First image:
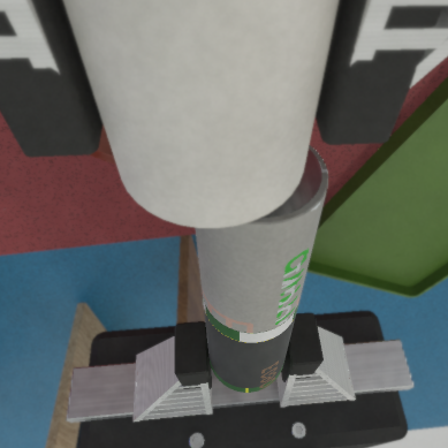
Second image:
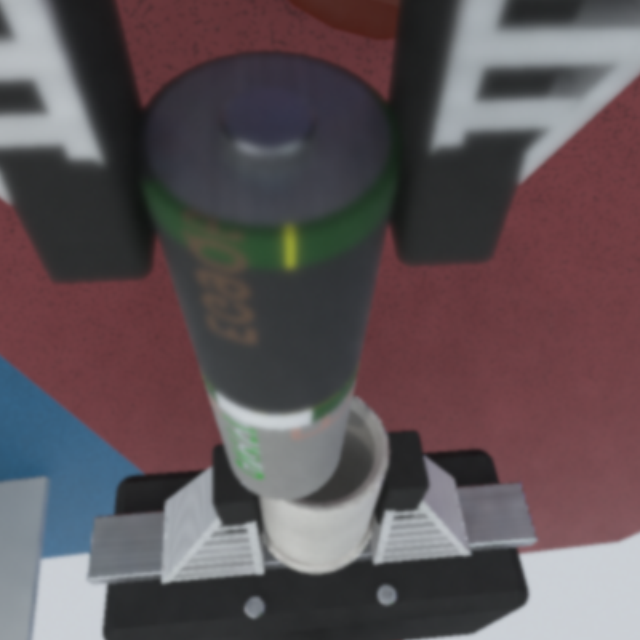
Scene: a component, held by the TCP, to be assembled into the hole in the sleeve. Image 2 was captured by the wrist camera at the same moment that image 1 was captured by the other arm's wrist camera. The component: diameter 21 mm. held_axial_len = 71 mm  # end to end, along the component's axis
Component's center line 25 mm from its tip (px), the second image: (281, 385)
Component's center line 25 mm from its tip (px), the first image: (253, 262)
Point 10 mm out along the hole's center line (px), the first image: (215, 197)

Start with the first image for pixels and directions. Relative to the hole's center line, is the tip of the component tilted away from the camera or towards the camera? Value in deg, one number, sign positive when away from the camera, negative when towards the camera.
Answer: 4

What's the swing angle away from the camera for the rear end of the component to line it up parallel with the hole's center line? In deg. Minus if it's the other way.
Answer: 4
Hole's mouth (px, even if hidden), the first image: (212, 154)

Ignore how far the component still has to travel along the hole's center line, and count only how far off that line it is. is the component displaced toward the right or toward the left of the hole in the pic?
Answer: toward the right

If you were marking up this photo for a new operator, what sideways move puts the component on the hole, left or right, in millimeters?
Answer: Left, 6.9 mm
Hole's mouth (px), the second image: (320, 445)
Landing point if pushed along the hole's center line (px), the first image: (260, 155)
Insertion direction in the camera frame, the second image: [-0.03, 0.53, 0.85]
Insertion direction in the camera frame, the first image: [0.03, -0.60, -0.80]
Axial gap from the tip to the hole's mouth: 0.29 cm
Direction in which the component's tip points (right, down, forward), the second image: [-0.04, 0.47, 0.88]
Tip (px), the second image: (284, 444)
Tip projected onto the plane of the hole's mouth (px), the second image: (285, 451)
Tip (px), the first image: (259, 169)

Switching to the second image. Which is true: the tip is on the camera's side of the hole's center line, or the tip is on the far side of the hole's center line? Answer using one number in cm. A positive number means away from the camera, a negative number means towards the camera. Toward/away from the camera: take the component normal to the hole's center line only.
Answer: -0.12
